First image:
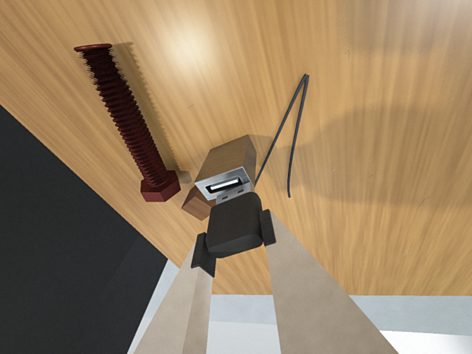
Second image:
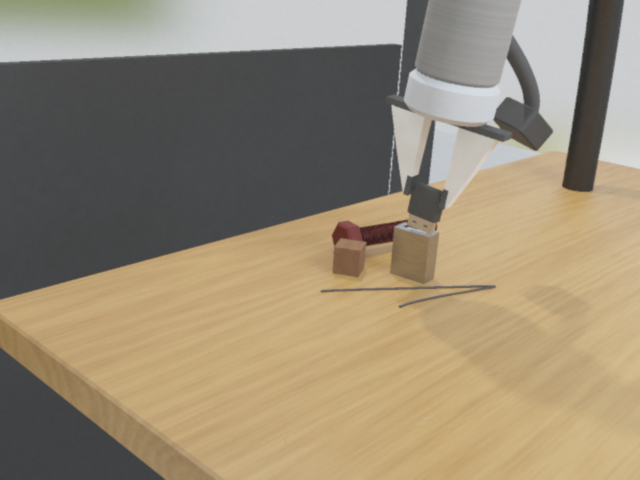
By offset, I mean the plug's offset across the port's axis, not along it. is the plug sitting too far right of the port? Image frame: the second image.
yes

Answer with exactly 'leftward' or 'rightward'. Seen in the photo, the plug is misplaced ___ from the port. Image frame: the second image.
rightward

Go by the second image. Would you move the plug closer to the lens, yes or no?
No

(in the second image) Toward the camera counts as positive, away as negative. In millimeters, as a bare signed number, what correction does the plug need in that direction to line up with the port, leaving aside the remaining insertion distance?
-8

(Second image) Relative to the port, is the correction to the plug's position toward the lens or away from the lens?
Away from the lens

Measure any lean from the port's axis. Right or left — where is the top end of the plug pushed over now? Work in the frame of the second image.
It is pushed over to the right.

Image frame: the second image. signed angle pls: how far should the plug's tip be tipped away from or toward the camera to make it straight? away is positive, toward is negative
-4°
